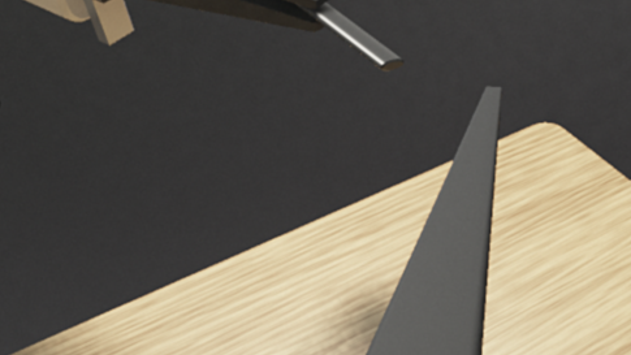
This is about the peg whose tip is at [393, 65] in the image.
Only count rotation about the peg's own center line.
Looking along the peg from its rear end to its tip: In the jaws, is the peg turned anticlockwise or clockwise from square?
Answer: anticlockwise

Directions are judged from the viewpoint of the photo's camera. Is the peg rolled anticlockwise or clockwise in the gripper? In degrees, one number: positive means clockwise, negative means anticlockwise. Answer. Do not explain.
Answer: 20.0

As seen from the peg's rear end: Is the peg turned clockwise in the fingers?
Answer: no

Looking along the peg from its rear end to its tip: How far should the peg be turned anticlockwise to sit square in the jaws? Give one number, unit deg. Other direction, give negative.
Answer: -20.0
